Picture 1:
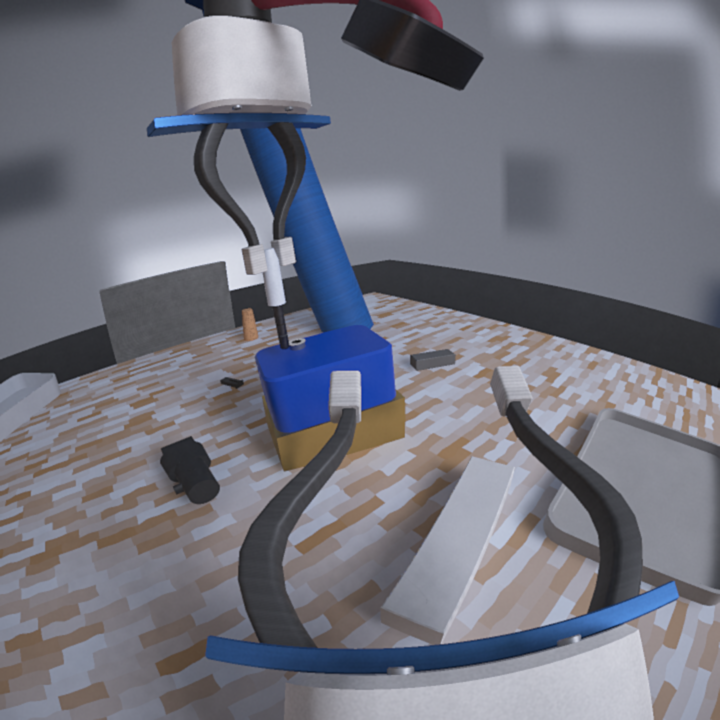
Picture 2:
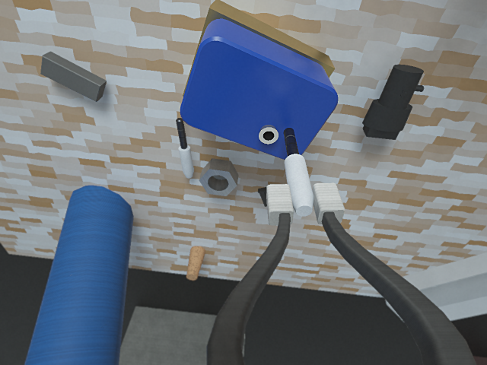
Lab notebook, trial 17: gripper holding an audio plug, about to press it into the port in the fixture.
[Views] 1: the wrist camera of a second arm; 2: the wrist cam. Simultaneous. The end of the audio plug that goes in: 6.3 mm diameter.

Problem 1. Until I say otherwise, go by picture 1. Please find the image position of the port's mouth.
(296, 341)
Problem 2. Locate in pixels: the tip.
(285, 348)
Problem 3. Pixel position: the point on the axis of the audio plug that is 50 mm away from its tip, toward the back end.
(271, 271)
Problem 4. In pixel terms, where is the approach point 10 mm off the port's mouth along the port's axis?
(293, 327)
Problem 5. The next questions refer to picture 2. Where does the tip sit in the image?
(288, 131)
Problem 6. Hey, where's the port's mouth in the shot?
(268, 135)
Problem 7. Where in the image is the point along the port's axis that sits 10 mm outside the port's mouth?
(269, 145)
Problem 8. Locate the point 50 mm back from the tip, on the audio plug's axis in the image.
(299, 188)
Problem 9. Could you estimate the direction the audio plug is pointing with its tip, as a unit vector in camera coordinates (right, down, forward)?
[0.01, -0.66, 0.75]
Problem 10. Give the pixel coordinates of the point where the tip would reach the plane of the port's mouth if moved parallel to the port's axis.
(288, 130)
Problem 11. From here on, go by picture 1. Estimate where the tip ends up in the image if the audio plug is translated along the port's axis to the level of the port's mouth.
(285, 349)
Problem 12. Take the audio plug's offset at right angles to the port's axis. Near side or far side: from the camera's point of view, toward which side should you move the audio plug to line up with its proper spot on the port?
Far side
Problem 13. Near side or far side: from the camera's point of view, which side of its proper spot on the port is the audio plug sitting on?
Near side
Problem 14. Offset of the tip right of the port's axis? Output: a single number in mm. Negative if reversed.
-8
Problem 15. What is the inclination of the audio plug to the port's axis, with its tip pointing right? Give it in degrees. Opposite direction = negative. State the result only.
-1
